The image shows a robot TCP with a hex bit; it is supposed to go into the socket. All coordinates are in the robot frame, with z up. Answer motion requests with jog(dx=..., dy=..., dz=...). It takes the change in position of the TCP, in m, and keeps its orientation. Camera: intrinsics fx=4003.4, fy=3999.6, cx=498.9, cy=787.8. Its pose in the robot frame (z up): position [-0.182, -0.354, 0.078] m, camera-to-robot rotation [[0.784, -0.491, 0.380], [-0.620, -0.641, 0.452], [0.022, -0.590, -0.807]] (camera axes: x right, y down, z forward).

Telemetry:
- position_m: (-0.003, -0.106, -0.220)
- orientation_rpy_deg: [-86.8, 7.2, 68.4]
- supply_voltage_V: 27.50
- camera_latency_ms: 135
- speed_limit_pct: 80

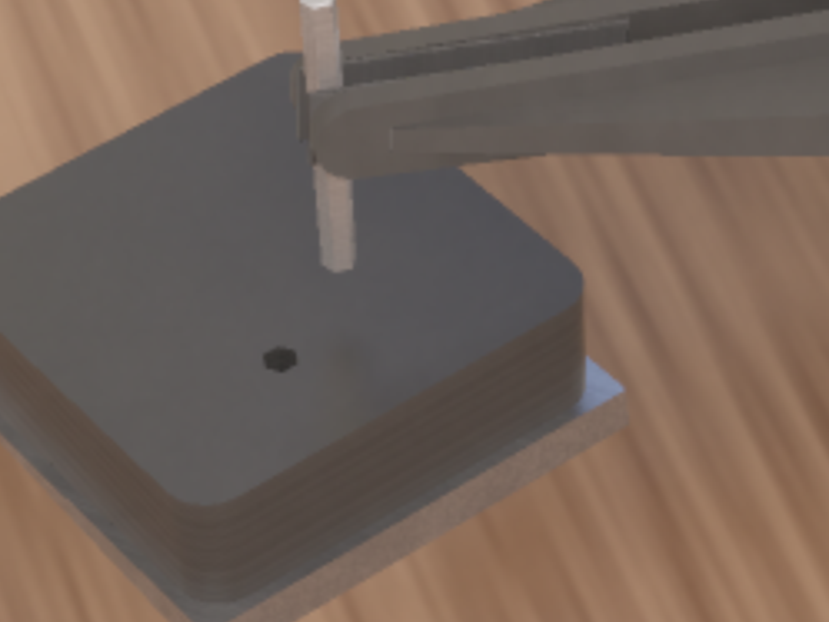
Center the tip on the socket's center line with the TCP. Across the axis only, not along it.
jog(dx=-0.010, dy=-0.002, dz=0.000)
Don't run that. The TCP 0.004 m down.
jog(dx=0.000, dy=0.000, dz=-0.004)
